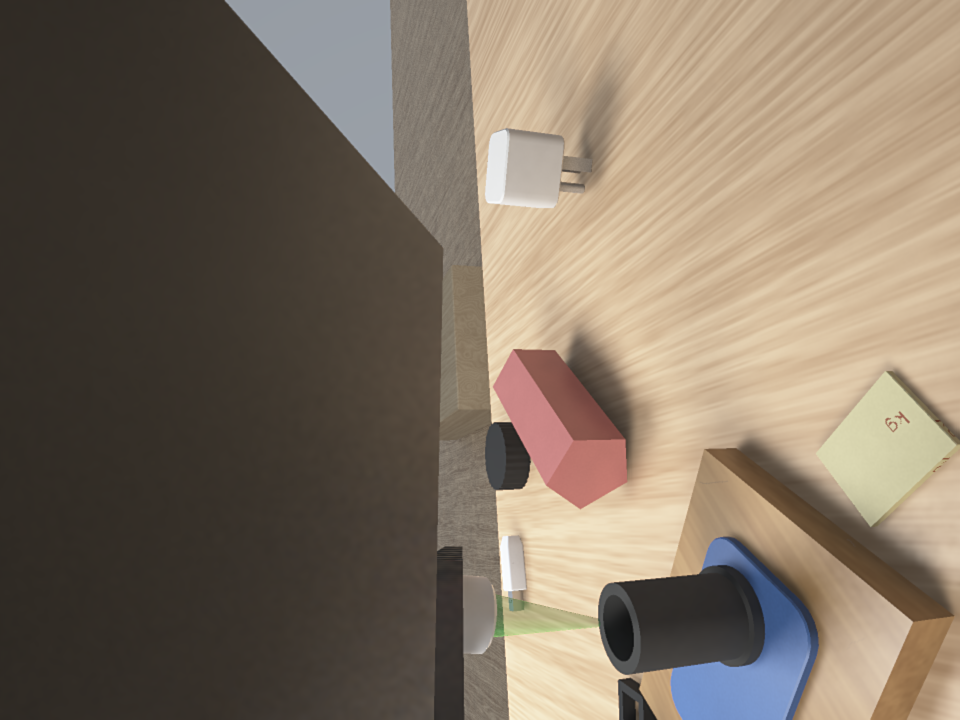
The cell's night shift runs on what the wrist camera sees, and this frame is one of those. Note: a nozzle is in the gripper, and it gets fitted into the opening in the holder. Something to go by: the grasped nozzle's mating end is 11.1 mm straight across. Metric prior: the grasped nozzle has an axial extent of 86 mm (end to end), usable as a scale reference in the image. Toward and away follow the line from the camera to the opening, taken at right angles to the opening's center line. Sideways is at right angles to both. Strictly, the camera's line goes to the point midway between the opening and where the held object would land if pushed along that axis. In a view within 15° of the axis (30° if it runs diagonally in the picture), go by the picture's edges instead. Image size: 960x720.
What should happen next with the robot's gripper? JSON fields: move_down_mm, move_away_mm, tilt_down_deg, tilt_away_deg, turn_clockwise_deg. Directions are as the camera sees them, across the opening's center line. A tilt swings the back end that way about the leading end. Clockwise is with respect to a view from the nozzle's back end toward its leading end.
{"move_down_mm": 1.8, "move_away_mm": 1.8, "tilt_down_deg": 9, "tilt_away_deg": 4, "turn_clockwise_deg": 0}
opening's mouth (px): (617, 627)
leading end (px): (598, 622)
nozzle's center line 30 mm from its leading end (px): (497, 615)
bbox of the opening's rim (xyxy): [603, 594, 634, 661]
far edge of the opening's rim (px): (604, 629)
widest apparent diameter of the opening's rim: 68 px
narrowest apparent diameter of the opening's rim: 29 px
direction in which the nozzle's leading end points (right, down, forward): [0.94, 0.18, 0.29]
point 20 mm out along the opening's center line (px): (552, 635)
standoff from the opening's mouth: 6.6 mm
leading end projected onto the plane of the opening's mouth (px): (619, 620)
